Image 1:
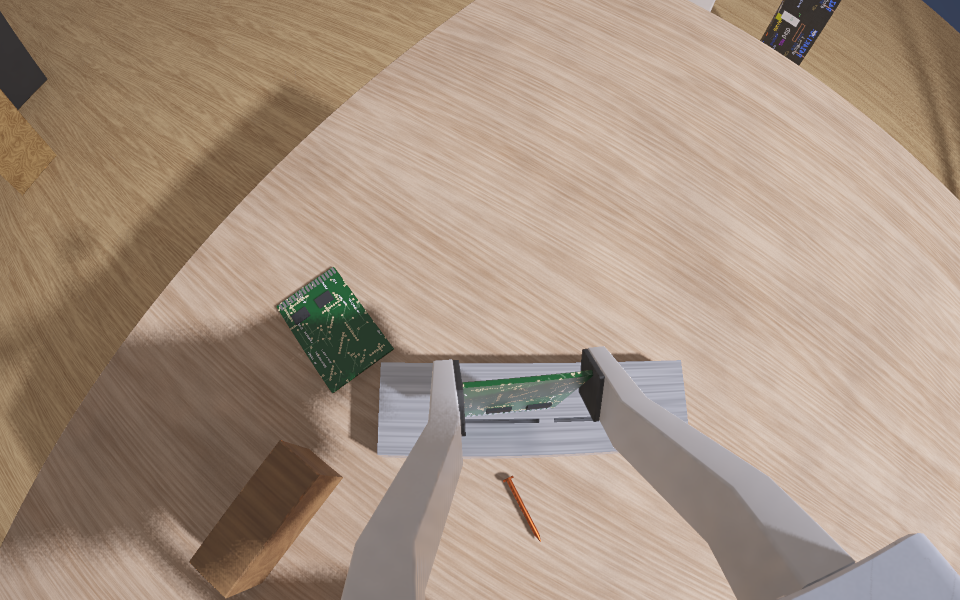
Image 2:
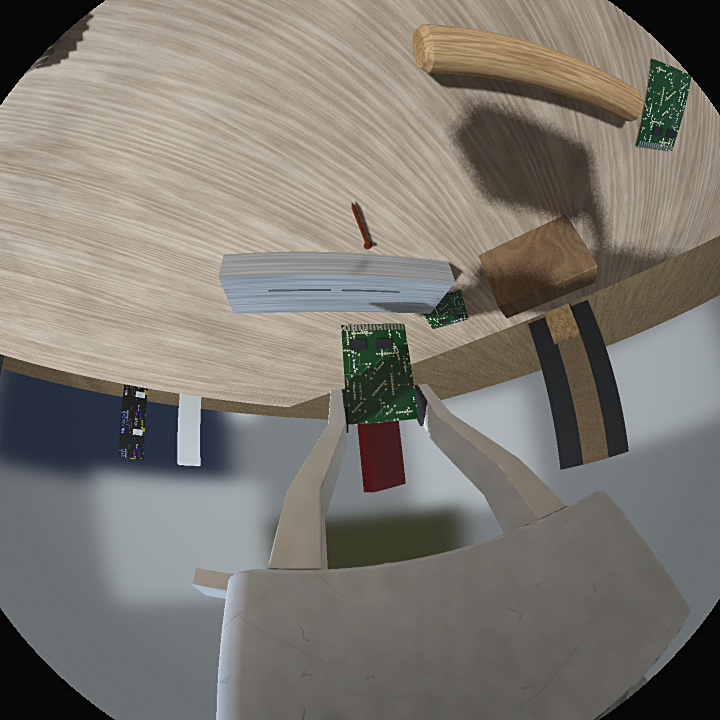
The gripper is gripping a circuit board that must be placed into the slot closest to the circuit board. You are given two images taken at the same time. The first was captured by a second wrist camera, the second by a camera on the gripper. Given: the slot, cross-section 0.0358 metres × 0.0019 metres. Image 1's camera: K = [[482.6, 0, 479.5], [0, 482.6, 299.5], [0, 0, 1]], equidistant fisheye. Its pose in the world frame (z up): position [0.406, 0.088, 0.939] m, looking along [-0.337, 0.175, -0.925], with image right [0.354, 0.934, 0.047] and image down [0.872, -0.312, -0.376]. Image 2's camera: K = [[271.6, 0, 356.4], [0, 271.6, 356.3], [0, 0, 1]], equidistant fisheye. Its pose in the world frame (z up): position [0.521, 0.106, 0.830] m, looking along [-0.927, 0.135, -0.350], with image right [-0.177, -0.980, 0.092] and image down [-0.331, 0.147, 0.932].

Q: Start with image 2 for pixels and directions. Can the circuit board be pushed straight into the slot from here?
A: Not yet. Roll the circuit board 5 degrees clockwise, as seen from its rear end. Move the circuit board 1.9 mm right. Then slide it straight in.

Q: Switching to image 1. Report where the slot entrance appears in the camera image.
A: (496, 421)

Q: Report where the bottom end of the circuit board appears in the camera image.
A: (506, 411)

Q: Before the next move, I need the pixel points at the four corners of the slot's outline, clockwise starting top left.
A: (453, 419), (539, 418), (539, 422), (453, 423)

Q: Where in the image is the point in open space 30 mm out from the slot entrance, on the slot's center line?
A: (503, 409)

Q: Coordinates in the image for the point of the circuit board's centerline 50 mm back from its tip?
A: (527, 382)

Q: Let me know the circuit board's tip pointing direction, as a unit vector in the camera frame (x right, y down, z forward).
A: [-0.06, 0.38, 0.92]

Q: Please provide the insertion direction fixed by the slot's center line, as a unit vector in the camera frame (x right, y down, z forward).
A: [-0.05, 0.38, 0.93]

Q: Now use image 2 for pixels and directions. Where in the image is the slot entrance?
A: (371, 291)

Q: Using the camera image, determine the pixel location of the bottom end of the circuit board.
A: (373, 324)

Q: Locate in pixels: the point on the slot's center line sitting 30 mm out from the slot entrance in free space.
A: (378, 336)

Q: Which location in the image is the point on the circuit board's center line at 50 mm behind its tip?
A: (382, 414)

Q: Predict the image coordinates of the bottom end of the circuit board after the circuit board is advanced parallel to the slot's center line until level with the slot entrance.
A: (368, 291)

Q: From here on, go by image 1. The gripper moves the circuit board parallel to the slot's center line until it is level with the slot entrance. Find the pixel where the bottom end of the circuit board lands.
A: (501, 419)
